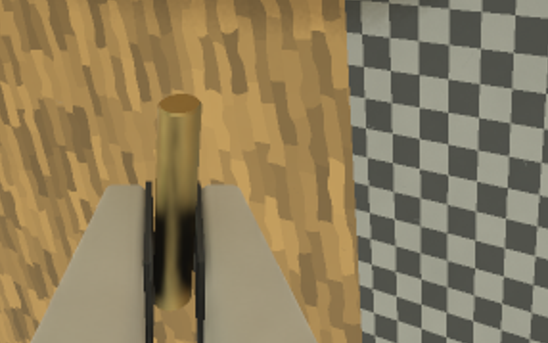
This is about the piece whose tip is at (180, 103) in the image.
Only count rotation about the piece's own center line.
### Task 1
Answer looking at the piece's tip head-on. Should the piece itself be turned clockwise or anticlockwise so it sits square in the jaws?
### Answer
anticlockwise

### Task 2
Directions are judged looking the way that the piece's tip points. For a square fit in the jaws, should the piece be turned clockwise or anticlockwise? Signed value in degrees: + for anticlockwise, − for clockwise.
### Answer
-21

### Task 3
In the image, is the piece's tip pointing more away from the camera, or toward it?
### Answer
toward

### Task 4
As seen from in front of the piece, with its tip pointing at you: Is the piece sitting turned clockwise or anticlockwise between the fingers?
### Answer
clockwise

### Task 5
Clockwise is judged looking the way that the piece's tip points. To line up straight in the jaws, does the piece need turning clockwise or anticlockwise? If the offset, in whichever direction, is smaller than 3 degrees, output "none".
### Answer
clockwise
